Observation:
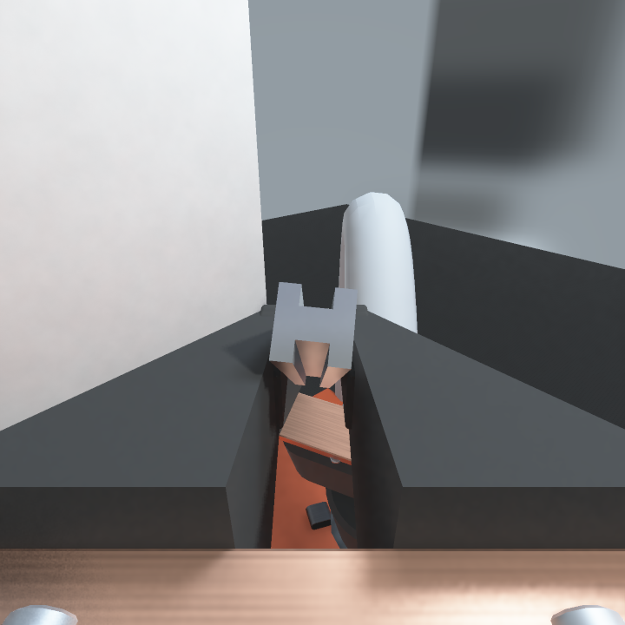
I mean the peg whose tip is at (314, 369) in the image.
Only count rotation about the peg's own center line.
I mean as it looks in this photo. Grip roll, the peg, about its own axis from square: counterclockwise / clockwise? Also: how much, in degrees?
6.0 deg clockwise

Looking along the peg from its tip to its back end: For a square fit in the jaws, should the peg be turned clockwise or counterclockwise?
Clockwise

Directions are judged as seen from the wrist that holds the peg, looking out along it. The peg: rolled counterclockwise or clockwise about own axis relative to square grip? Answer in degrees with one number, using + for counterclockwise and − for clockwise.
-6.0

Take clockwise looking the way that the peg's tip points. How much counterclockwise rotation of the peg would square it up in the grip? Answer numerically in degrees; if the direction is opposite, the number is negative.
6.0
